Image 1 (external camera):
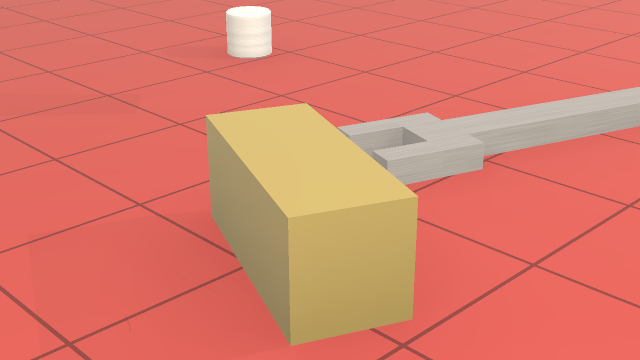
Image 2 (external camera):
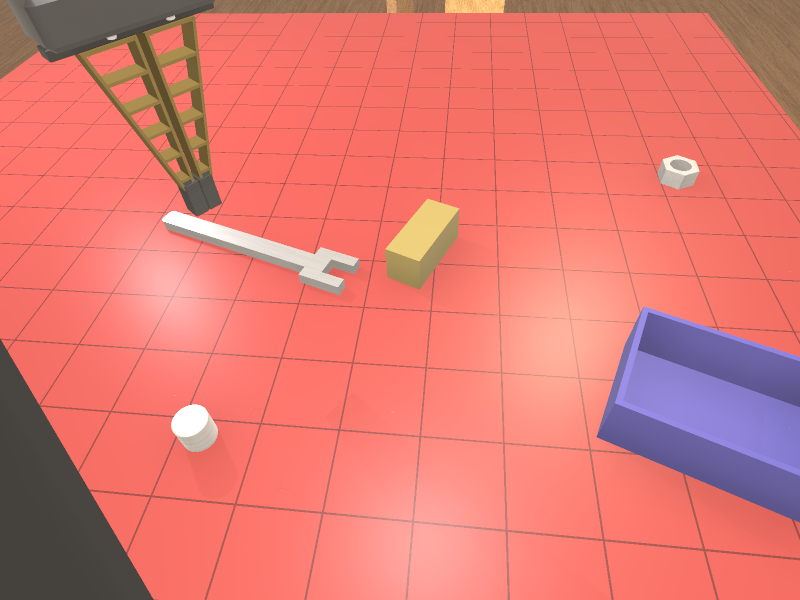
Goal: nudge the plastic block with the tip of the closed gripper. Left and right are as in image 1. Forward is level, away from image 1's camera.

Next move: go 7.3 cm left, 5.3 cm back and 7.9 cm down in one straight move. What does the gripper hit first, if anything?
Nothing
